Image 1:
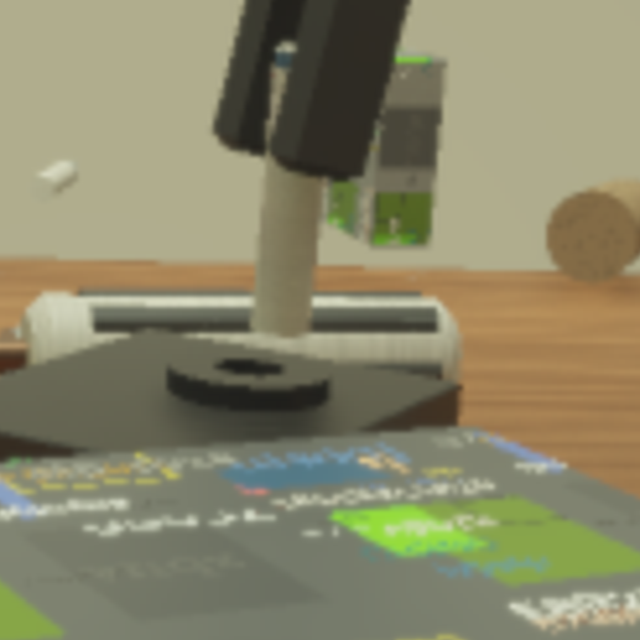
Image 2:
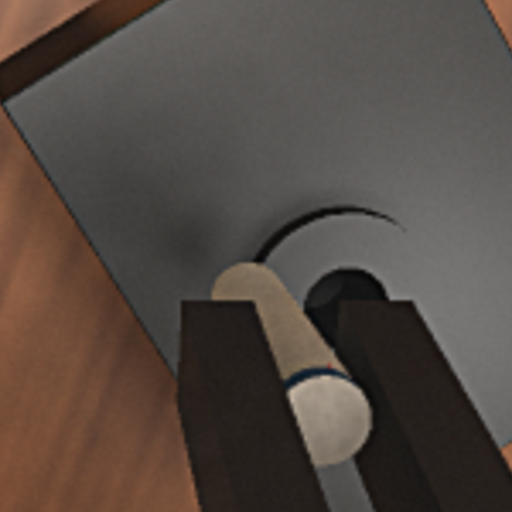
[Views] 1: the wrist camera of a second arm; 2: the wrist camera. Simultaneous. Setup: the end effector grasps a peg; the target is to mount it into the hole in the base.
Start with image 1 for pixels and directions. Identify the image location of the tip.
[279, 329]

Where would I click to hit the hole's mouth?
[249, 367]

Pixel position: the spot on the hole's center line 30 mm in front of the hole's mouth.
[265, 138]

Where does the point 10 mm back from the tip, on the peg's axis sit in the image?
[287, 251]

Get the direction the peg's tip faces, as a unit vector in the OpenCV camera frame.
[-0.07, 0.95, 0.31]

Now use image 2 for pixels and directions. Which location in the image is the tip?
[247, 297]

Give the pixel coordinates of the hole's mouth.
[346, 309]

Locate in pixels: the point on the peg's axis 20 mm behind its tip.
[286, 360]

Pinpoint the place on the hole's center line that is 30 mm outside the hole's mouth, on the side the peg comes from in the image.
[441, 407]

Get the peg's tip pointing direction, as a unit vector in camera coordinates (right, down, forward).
[0.00, -0.21, 0.98]

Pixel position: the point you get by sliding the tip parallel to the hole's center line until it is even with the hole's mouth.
[231, 277]

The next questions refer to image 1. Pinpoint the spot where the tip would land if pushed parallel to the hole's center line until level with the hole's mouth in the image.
[275, 391]

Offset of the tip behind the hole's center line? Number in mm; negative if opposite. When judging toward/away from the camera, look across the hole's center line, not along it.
-13

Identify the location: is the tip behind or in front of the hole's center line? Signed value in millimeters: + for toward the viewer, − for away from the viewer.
13
